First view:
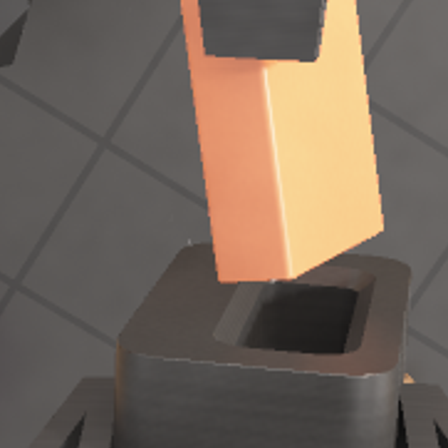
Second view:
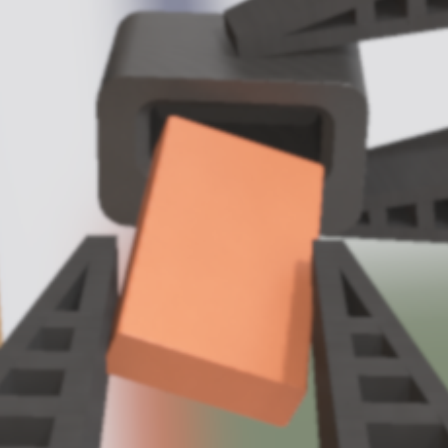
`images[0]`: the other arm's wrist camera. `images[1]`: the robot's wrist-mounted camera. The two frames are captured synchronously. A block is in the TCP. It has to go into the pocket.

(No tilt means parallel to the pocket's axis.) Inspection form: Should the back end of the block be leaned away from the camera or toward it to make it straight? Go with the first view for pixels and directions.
The back end should be leaned 5° toward the camera.
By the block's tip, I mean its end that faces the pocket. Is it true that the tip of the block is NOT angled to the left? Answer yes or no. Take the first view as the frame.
yes
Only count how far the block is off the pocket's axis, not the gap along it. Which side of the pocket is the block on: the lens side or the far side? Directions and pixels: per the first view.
the lens side
